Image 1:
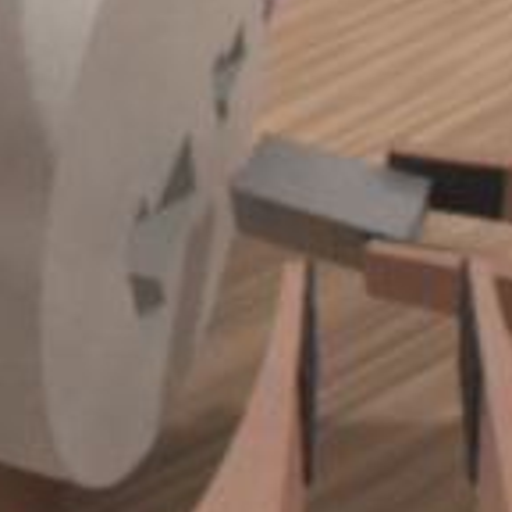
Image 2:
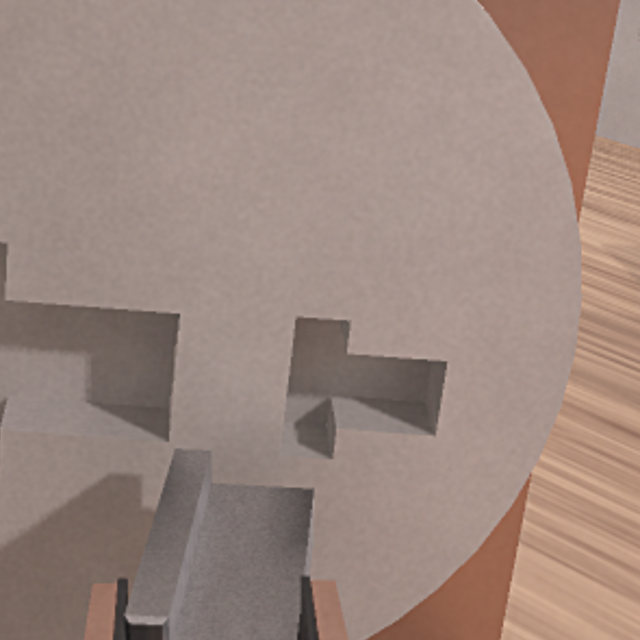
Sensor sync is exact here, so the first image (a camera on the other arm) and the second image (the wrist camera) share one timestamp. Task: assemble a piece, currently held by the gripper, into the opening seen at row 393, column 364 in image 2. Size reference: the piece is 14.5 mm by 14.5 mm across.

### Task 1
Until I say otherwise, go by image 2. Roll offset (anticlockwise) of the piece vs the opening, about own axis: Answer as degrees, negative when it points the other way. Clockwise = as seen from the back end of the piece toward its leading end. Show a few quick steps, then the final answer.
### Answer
Across its leading end, its midline runs from [181, 507] to [309, 515]
Matched to the opening, that would run from [181, 502] to [308, 520]
So it's rolled about 5° anticlockwise
=> +5
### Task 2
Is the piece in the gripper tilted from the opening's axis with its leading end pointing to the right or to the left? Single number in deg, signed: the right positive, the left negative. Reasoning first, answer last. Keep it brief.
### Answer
Leading end at [244, 511]
20 mm back along its center line: [223, 622]
If it were straight, that would be at [251, 627]
The difference has a component of 27.8 px to the left
At about 10.75 px/mm, that's 27.8 / 10.75 = 2.6 mm
Its back end leans asin(2.6 / 20) = 7° that way, so its leading end points to the right
=> +7
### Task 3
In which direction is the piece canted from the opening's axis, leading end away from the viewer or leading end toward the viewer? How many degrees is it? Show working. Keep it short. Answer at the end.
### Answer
Leading end at [244, 511]
20 mm back along its center line: [223, 622]
If it were straight, that would be at [251, 627]
The difference has a component of 7.0 px toward the viewer
At about 9.09 px/mm, that's 7.0 / 9.09 = 0.8 mm
Its back end leans asin(0.8 / 20) = 2° that way, so its leading end points away from the viewer
=> Away, 2°
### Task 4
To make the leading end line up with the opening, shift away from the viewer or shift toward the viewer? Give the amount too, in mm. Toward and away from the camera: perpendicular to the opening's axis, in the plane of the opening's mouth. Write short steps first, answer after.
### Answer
Image 2: leading end at [244, 511], opening at [364, 393]
Image 1: leading end at [247, 175], opening at [230, 71]
Let g be the gap along the axis, d the offset away from image 2's camera, and s the offset to the right in image 2
s ≈ -14.3 mm
In image 2 it looks 9.3 mm out along the axis: 0.47 g + 0.88 d + 0.08 s = 9.3
In image 1 it looks 6.0 mm out along the axis: 0.97 g + 0.21 d + 0.12 s = 6.0
Solving: g = 6.1 mm, d = 8.6 mm
=> Toward, 8.6 mm
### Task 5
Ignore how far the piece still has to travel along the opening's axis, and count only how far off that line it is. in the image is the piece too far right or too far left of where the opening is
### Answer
too far left
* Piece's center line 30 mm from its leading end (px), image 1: [415, 226]
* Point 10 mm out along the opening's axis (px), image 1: [286, 81]
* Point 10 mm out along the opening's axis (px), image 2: [375, 439]
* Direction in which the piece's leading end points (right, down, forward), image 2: [0.14, -0.34, 0.93]
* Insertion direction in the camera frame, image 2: [0.00, -0.36, 0.93]
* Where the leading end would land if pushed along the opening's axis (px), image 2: [243, 482]
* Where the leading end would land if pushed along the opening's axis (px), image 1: [214, 168]
